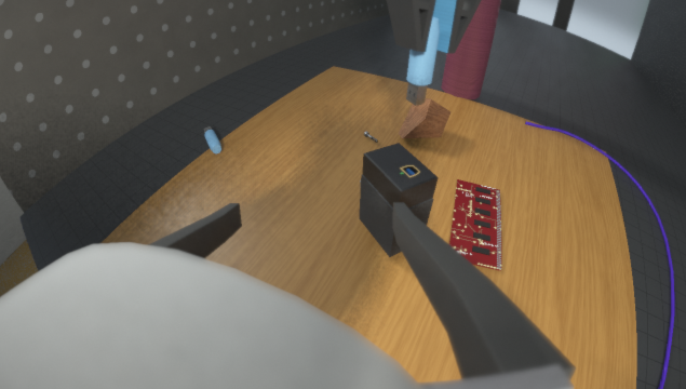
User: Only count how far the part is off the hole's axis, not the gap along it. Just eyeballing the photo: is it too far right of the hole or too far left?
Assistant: It's too far left.

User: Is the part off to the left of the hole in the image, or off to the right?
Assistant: It's off to the left.

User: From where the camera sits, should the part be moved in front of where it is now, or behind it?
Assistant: in front

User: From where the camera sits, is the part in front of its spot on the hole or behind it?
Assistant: behind
